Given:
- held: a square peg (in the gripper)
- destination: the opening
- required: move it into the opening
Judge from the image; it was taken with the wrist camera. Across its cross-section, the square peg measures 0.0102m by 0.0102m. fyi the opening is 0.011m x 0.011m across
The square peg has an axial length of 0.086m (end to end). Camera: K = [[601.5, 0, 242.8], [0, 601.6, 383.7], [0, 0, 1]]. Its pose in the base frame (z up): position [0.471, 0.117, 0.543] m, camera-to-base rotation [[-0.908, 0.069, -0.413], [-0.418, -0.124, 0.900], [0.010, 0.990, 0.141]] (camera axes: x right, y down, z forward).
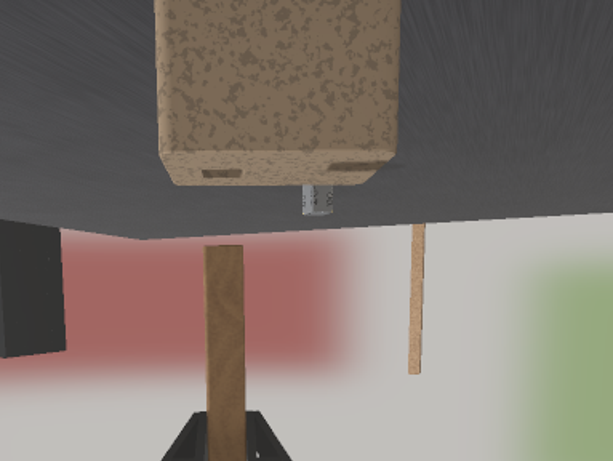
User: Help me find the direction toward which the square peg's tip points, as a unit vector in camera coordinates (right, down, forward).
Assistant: [-0.02, -0.99, -0.14]

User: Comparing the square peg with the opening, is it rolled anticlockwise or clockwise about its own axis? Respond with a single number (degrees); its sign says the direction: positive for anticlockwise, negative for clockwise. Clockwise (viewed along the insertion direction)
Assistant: +0.2

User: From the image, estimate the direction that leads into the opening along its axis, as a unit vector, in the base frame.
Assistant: [0.00, 0.00, -1.00]

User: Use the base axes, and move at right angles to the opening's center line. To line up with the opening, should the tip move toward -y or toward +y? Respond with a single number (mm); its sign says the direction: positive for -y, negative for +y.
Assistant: -4

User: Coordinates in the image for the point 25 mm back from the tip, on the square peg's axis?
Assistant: [225, 344]

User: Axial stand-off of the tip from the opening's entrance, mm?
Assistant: 19 mm

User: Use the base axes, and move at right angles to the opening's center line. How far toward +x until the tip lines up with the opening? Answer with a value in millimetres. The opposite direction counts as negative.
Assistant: -2

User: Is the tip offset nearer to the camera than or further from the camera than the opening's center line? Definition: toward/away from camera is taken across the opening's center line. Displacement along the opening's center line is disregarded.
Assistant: nearer

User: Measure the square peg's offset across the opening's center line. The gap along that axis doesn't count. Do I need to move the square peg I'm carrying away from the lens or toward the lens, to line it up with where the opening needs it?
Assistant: I need to move it away from the lens.

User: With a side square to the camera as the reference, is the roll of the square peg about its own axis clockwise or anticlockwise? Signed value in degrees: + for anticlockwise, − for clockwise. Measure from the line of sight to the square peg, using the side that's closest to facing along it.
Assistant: +1.1

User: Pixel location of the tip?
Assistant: [223, 246]

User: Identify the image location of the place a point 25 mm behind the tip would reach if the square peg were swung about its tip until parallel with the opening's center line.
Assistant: [224, 344]

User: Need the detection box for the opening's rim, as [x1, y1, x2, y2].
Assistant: [201, 169, 245, 178]

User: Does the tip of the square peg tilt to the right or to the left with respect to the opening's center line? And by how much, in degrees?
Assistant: 0.3 degrees left

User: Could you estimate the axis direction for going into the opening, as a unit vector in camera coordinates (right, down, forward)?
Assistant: [-0.01, -0.99, -0.14]

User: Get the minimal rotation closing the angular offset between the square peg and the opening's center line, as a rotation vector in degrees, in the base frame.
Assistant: [0, 0, 0]

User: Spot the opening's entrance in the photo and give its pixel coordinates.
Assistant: [223, 173]

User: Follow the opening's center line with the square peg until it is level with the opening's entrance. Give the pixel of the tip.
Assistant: [222, 169]
